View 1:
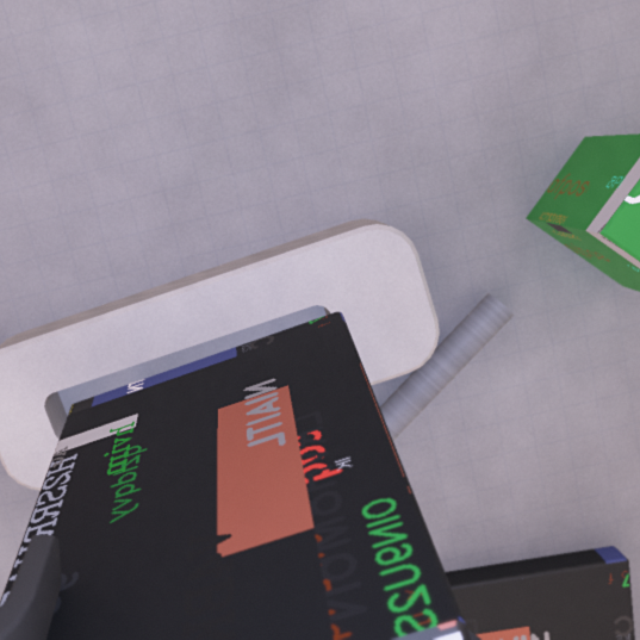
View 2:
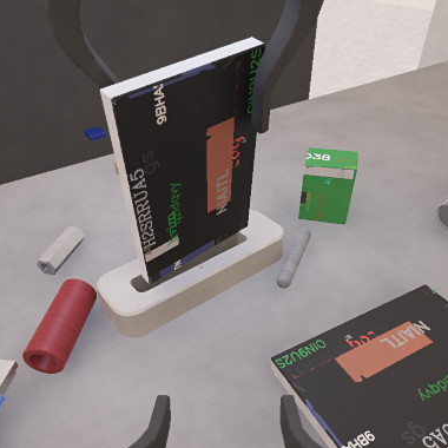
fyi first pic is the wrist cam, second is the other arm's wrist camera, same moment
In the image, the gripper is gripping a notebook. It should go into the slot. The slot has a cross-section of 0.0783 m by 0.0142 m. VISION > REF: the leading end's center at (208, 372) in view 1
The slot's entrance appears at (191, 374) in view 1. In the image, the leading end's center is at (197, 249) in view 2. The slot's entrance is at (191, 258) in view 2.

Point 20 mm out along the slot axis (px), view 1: (189, 397)
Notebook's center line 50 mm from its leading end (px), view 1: (206, 482)
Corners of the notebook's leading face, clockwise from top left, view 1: (72, 405), (340, 312), (349, 338), (84, 429)
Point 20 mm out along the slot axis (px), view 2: (188, 231)
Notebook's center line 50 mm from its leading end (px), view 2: (194, 182)
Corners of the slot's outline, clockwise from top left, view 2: (127, 280), (235, 228), (249, 239), (139, 294)
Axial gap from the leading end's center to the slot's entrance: 4.4 mm
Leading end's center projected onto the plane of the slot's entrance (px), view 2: (198, 255)
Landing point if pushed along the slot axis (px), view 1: (209, 368)
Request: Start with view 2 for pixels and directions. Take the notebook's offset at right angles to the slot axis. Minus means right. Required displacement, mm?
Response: 4.1 mm
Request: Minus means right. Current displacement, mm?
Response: -4.1 mm
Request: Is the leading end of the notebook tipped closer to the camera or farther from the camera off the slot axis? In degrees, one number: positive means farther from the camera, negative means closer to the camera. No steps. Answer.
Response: 10
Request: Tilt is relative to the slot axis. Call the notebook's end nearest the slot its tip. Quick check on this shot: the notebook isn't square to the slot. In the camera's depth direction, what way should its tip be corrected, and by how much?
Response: Toward the camera, 10°
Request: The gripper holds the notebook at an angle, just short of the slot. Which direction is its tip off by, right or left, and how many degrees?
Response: Left, 2 degrees
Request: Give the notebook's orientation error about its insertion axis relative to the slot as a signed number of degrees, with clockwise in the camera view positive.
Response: -2°
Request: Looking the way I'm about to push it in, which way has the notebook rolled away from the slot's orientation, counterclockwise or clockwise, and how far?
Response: Counterclockwise, 2°.
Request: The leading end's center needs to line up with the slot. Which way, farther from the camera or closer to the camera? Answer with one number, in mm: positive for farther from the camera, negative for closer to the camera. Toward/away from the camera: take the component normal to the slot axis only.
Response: -2.7
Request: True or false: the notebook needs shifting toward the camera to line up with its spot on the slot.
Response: True
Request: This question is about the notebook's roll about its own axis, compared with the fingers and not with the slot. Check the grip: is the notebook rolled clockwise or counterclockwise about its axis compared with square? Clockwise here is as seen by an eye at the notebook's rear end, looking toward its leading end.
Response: Counterclockwise
